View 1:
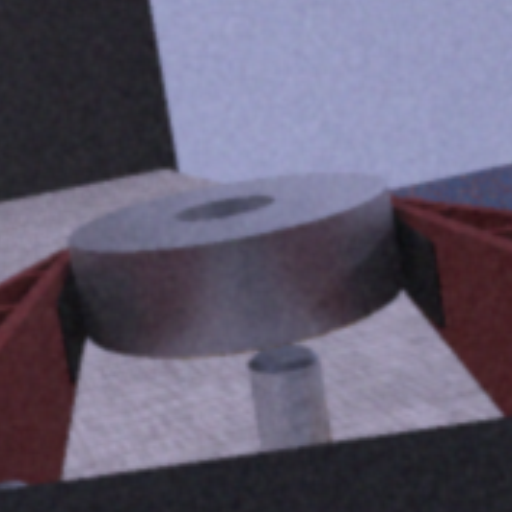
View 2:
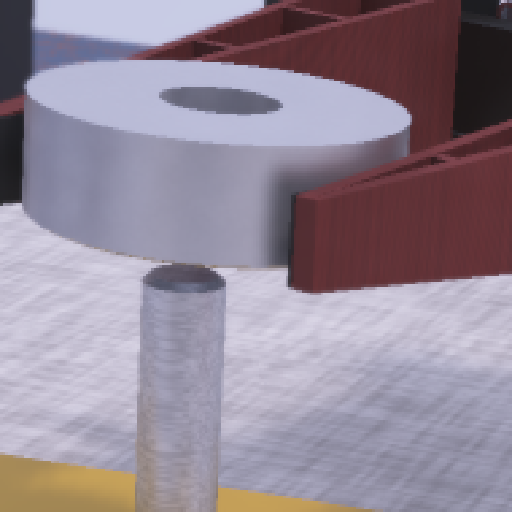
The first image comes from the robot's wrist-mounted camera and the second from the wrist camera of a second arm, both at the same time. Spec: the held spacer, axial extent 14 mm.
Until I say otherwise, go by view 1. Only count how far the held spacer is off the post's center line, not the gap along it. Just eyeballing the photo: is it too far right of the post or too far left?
It's too far left.
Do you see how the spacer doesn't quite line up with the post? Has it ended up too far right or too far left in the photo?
It's ended up too far left.
